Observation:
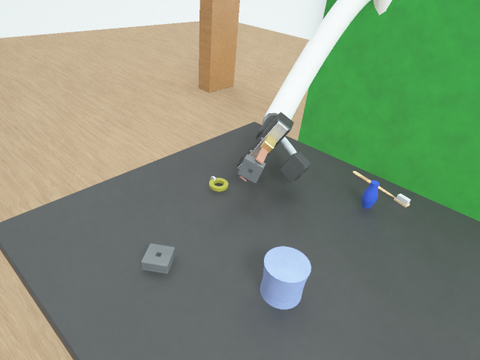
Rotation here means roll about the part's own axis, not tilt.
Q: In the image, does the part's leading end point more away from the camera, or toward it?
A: toward
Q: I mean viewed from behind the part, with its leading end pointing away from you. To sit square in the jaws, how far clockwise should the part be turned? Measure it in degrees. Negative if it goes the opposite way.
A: -14
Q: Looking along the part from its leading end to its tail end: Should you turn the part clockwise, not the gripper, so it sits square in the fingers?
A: yes
